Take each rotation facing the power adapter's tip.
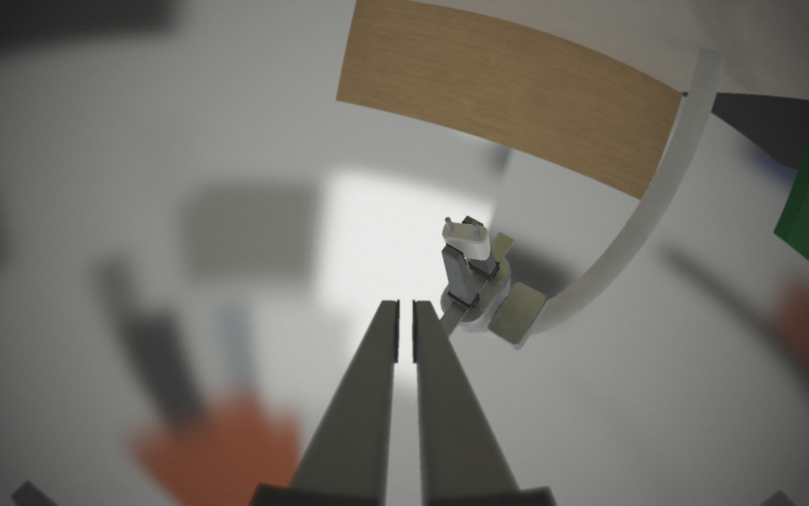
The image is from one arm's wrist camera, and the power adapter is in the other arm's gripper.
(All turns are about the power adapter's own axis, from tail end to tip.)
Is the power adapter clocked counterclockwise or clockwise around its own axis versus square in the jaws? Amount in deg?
counterclockwise, 21°
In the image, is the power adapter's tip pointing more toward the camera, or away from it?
toward
